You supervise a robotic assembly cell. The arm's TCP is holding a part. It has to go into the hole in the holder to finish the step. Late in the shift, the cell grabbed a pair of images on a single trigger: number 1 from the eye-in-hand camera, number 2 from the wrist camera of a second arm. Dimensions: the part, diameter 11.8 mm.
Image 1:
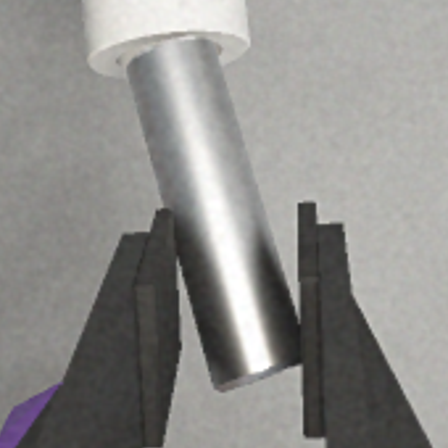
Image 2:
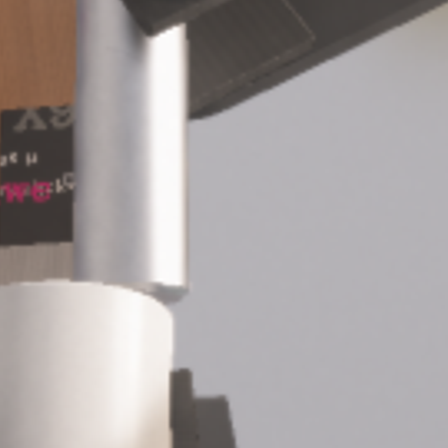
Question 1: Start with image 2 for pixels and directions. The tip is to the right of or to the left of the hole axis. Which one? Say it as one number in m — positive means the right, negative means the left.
0.0069
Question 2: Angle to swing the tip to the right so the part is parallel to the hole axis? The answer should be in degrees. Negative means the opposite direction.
-1
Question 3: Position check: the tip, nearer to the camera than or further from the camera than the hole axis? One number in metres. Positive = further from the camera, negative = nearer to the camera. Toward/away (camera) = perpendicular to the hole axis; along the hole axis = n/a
-0.0012
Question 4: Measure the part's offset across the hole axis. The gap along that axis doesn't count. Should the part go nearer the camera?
No
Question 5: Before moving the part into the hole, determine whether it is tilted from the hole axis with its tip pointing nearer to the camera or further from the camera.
Further
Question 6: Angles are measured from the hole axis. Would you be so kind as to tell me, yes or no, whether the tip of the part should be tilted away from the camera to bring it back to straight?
No
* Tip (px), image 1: (169, 51)
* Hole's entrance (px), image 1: (169, 56)
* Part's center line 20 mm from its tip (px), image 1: (212, 200)
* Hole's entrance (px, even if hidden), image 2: (62, 316)
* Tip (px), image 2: (131, 299)
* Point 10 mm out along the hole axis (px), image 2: (66, 223)
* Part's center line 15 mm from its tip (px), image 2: (131, 154)
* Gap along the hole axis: 0.0015 m
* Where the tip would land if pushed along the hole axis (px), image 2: (131, 313)
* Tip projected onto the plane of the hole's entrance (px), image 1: (167, 40)
